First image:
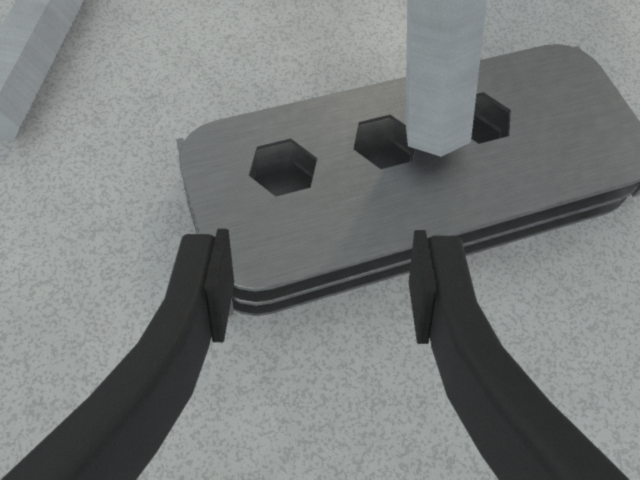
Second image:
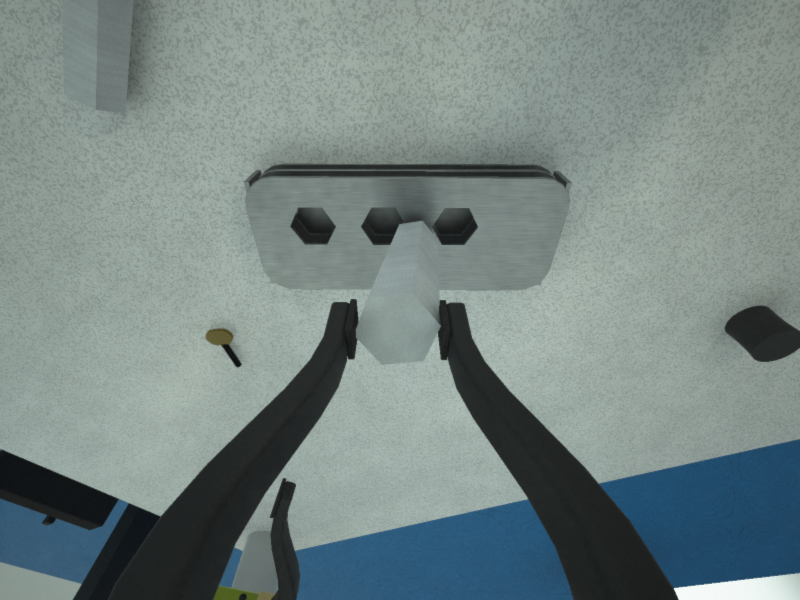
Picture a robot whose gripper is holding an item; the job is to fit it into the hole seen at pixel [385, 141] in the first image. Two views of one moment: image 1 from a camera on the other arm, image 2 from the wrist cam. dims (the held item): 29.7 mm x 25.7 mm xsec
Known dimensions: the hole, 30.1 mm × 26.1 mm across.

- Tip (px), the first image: [437, 132]
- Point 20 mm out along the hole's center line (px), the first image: [393, 111]
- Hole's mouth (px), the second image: [383, 226]
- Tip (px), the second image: [414, 242]
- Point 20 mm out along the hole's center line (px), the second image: [382, 241]
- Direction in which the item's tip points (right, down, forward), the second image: [0.09, -0.41, 0.91]
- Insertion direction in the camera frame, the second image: [0.01, -0.62, 0.79]
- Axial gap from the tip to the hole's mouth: 8 mm
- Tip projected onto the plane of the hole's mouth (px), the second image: [413, 236]
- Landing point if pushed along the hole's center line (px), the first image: [433, 143]
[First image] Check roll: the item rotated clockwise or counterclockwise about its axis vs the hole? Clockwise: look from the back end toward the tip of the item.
Counterclockwise
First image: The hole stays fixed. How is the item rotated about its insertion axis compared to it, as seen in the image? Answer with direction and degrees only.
counterclockwise 10 degrees
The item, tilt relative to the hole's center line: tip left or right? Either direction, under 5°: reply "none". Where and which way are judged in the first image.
Right
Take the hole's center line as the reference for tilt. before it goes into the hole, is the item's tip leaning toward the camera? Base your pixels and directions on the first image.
yes
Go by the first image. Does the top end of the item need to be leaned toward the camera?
Yes
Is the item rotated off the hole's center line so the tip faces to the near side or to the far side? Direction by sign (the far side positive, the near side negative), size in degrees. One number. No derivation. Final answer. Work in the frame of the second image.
14
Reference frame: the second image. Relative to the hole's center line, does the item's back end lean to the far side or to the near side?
Near side
